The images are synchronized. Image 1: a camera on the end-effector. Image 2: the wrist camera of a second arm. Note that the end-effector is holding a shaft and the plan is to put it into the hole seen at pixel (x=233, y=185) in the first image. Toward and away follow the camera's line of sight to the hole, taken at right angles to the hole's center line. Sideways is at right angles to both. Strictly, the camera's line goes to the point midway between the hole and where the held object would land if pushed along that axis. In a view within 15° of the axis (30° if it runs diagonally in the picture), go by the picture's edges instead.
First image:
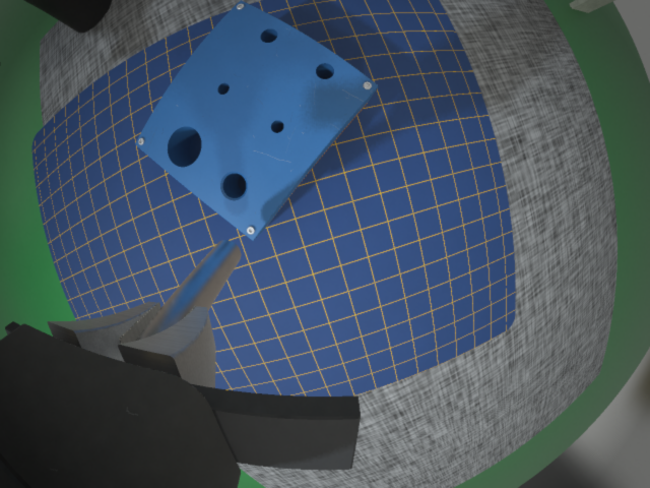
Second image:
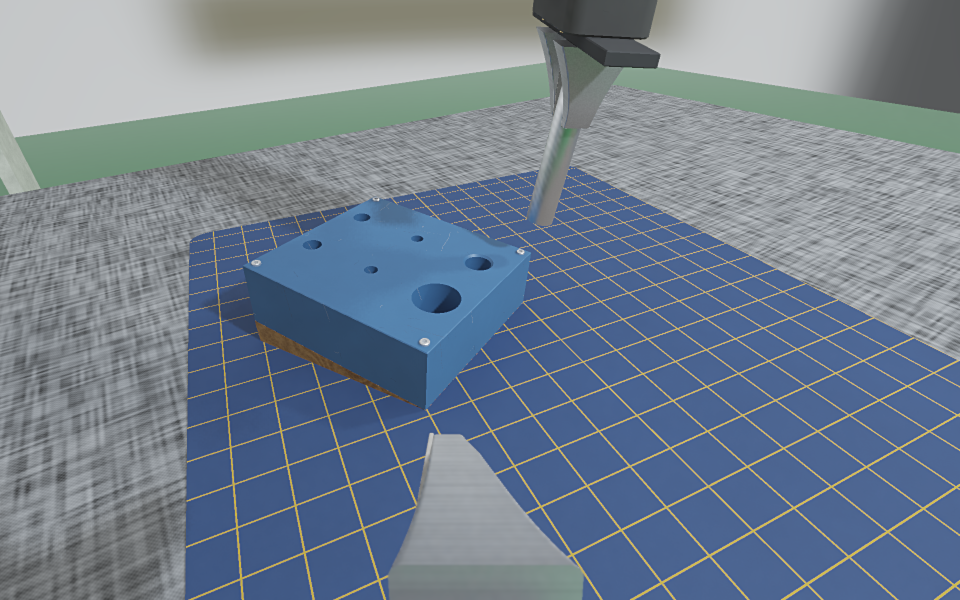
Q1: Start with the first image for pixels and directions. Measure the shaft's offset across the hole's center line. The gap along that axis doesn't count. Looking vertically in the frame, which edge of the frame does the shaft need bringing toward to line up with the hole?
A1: The top edge
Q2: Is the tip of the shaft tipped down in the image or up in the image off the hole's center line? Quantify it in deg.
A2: Up, 6 deg
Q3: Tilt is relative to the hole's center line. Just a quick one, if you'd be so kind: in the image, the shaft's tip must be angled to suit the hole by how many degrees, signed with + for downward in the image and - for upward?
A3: +6°
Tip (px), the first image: (227, 253)
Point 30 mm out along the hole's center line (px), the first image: (216, 189)
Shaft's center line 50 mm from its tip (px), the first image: (191, 301)
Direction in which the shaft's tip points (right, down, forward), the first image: [0.00, -0.38, 0.92]
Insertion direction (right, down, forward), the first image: [0.00, -0.28, 0.96]
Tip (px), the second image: (539, 219)
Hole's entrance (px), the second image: (478, 262)
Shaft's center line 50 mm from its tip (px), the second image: (561, 141)
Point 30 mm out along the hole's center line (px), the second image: (482, 220)
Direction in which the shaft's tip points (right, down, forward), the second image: [-0.19, 0.80, 0.57]
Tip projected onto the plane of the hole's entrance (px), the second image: (532, 258)
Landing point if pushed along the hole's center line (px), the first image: (242, 240)
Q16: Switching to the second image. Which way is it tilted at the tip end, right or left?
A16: left
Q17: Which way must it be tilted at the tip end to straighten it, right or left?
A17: right
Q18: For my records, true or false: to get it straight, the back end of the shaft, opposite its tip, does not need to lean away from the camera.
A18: True
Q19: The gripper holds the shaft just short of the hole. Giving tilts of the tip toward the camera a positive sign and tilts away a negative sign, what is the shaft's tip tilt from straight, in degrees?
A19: +2°
